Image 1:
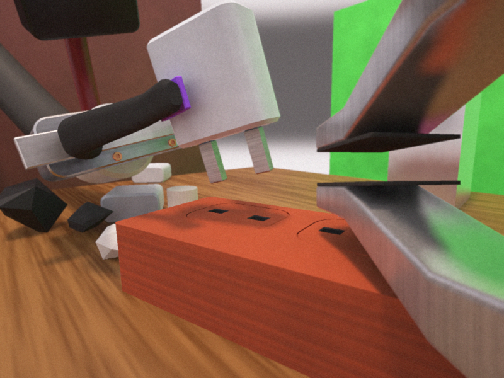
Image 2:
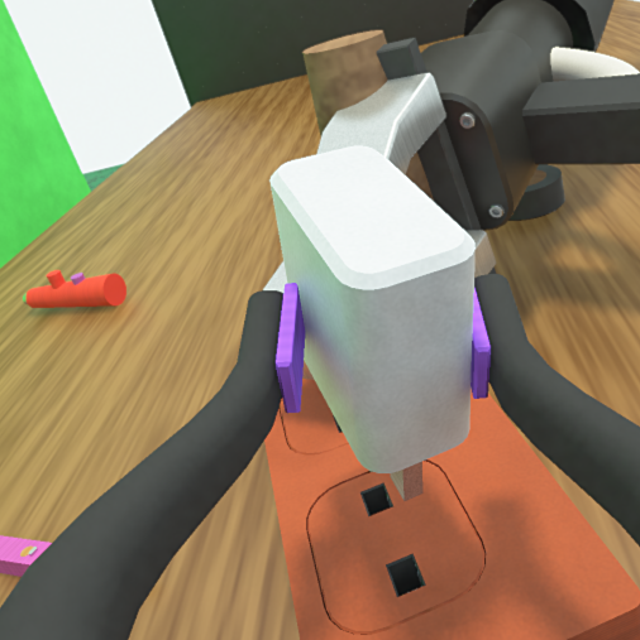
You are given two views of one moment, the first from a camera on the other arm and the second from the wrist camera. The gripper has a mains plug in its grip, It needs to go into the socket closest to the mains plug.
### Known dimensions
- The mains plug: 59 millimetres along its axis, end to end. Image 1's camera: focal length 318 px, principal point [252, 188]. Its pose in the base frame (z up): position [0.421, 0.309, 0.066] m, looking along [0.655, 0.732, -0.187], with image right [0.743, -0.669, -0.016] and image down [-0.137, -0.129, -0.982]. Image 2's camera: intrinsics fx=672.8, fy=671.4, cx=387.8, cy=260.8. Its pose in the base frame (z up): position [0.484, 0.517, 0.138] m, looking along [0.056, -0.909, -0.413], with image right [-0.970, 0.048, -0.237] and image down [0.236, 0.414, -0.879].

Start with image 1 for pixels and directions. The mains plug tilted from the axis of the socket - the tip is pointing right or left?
Right
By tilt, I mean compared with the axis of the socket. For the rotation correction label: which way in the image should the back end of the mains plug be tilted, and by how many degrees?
Right, 15°
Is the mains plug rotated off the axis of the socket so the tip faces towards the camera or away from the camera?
Towards
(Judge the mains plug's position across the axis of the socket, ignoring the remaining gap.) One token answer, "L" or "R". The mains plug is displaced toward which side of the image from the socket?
R
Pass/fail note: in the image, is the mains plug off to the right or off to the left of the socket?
Off to the right
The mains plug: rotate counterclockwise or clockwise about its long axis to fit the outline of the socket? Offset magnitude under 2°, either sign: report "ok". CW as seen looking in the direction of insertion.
Clockwise
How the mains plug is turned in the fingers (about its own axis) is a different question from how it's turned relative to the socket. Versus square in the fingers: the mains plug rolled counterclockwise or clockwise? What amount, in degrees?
22° counterclockwise
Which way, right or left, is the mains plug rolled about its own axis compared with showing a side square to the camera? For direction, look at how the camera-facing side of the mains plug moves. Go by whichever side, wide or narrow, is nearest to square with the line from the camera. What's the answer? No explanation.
Left
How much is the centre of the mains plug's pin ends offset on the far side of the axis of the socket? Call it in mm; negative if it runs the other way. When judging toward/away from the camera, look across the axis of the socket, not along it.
-7.1
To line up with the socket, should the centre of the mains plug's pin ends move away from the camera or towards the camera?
Away
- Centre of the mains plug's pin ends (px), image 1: [241, 177]
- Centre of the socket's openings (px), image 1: [237, 214]
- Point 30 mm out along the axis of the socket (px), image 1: [235, 144]
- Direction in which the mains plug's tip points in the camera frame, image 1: [0.27, 0.95, 0.16]
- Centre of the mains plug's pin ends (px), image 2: [382, 446]
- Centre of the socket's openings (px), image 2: [389, 534]
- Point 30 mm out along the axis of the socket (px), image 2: [352, 422]
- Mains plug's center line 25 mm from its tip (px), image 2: [375, 357]
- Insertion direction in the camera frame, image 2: [0.24, 0.88, 0.41]
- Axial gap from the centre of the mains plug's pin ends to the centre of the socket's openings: 17.4 mm
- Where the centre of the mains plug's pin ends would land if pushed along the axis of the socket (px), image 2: [402, 507]
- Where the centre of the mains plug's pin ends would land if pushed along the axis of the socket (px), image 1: [242, 218]
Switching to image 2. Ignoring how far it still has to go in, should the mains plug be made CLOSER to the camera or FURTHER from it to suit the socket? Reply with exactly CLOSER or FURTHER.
CLOSER
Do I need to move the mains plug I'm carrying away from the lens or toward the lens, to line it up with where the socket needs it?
I need to move it toward the lens.
